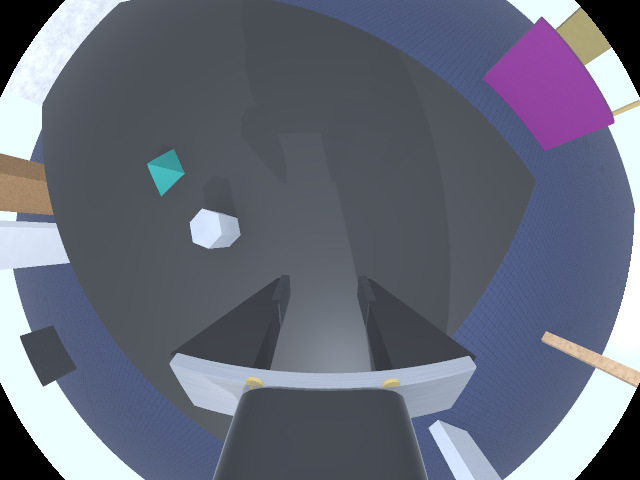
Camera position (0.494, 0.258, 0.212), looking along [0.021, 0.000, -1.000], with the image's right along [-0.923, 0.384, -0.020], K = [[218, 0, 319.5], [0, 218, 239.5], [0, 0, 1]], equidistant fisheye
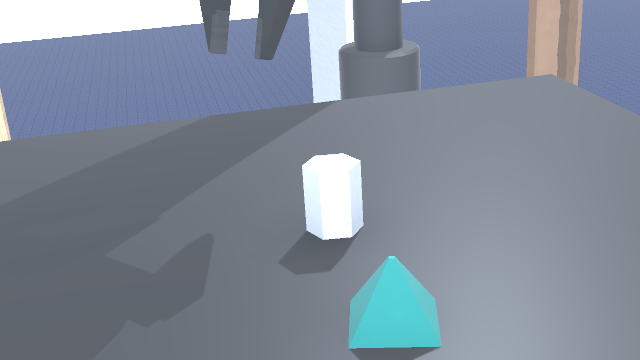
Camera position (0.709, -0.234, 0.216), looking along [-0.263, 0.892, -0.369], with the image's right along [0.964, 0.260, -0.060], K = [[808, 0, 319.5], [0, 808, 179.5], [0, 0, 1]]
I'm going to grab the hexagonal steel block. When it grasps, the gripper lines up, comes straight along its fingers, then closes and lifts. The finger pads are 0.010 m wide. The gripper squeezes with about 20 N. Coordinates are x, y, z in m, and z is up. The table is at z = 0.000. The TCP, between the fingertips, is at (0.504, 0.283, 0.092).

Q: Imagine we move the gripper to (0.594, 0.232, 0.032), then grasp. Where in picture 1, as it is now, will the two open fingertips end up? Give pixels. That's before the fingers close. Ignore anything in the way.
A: (195, 253) and (229, 254)

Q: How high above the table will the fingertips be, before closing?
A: 0.032 m

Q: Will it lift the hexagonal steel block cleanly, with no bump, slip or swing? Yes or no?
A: No
